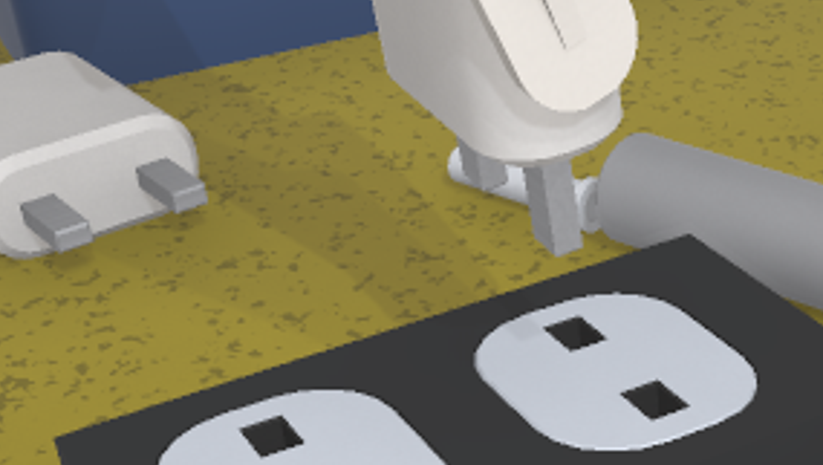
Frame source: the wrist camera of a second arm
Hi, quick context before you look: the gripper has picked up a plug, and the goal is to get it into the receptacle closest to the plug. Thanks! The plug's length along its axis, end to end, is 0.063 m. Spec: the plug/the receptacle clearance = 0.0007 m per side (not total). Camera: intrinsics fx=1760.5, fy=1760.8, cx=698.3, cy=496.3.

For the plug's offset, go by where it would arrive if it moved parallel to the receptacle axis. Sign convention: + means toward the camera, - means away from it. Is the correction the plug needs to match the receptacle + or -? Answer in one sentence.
The correction is +.
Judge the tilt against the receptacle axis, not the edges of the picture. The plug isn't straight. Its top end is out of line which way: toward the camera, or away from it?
toward
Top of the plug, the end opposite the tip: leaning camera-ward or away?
Camera-ward
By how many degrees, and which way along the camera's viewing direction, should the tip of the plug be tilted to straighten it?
3° toward the camera
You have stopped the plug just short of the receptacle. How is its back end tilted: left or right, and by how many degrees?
Left, 3°
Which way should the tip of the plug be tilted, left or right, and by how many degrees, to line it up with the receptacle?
Left, 3 degrees
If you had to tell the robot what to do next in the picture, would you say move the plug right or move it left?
I'd say move it right.
